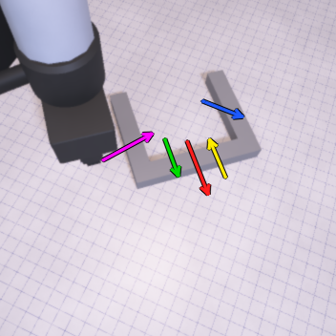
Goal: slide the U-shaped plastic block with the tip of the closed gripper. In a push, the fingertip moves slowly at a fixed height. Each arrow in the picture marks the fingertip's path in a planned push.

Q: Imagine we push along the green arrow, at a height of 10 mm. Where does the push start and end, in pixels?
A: From (164, 139) to (178, 175)

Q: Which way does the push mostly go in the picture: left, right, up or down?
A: down

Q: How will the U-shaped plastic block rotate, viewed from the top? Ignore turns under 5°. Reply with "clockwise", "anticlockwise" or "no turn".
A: anticlockwise
